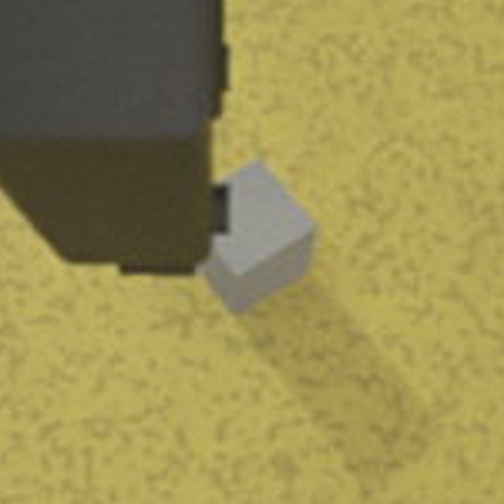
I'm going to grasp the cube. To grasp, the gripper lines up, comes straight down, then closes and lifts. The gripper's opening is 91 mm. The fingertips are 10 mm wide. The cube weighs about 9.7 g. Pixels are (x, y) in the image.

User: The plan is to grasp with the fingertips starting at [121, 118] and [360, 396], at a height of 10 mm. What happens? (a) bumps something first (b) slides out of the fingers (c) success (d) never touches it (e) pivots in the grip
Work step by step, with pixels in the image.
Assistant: Way in: clear.
The fingers overlap it by 12 mm from their tips.
Width at the pads: 22 mm
Once gripped, the pads press on it head-on.
Weight: about 9.7 g
Center of mass: [246, 238], 4 mm horizontally from the middle of where it's gripped
The pads can hold that.
Answer: c
